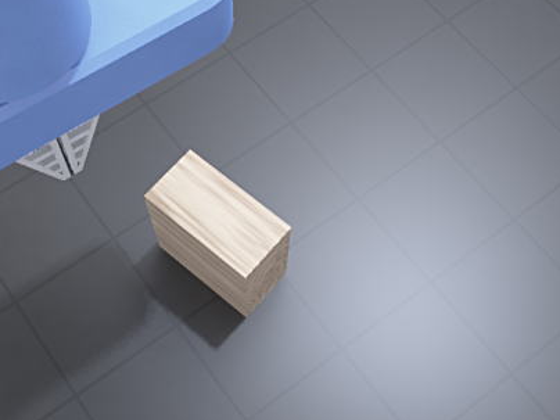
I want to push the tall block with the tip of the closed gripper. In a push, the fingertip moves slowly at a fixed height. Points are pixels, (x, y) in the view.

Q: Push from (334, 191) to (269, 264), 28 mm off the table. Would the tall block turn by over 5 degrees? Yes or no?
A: Yes
